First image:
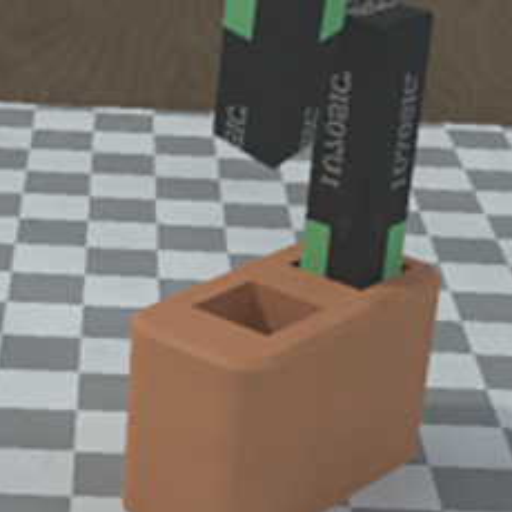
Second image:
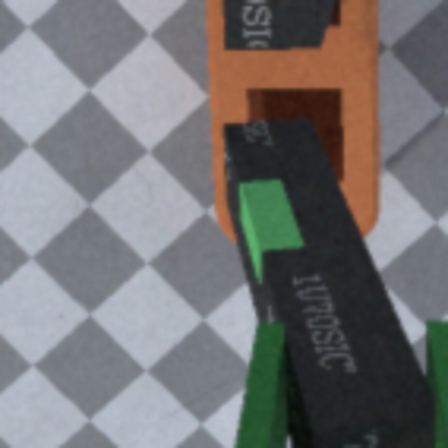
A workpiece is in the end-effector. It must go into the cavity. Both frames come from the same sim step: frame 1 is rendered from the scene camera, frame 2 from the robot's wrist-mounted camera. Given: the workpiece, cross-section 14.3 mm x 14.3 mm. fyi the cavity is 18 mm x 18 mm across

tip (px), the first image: [267, 137]
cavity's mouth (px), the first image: [258, 307]
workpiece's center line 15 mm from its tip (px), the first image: [277, 66]
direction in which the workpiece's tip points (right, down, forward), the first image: [-0.06, 0.65, 0.75]
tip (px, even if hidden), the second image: [266, 158]
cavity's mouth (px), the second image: [295, 135]
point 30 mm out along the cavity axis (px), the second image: [285, 169]
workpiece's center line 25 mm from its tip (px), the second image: [291, 227]
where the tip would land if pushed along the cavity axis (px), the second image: [280, 124]
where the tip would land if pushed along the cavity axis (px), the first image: [253, 299]
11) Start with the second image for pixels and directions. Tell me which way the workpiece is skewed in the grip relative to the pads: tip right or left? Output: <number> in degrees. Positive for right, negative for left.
-11
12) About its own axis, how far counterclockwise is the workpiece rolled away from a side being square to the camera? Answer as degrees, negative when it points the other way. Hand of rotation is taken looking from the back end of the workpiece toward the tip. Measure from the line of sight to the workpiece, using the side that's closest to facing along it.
-16
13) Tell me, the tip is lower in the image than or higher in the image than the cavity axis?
higher
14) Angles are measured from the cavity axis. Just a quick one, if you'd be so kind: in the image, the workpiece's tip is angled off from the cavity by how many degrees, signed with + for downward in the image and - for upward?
-13°
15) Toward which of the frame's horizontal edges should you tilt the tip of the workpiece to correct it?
Toward the bottom edge
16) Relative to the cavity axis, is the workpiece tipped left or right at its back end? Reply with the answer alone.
right
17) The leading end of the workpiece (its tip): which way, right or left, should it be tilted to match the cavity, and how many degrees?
Right, 12°
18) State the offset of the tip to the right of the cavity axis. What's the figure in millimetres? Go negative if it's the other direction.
-2.9
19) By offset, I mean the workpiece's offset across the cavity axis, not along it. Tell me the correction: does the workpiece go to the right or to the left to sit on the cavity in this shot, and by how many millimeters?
To the right, 2.9 millimeters
